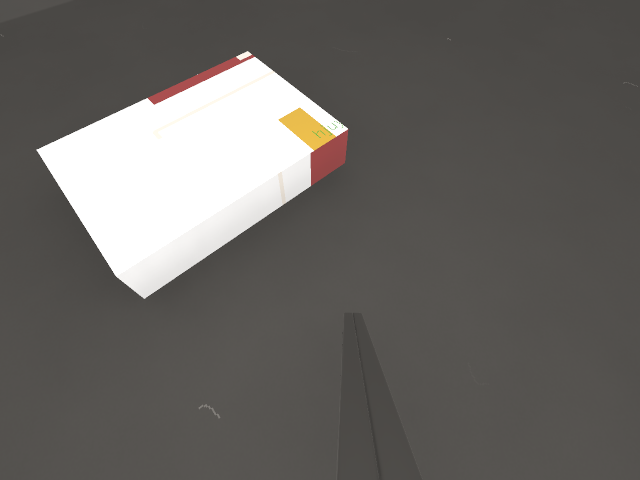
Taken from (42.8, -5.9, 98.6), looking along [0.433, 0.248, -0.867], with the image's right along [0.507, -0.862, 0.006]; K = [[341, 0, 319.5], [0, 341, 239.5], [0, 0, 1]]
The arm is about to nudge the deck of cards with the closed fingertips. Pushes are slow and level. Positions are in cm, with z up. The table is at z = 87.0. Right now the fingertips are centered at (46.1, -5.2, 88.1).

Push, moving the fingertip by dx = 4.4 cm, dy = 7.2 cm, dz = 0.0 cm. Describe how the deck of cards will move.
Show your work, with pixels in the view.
The push goes from (352, 317) to (250, 143).
In the view, it goes mostly up.
The center of mass is at (203, 156).
The push's line passes right of the center of mass.
Pushing up, right of the center of mass, turns it counterclockwise.
Answer: It slides, and turns counterclockwise by about 20° (seen from above).
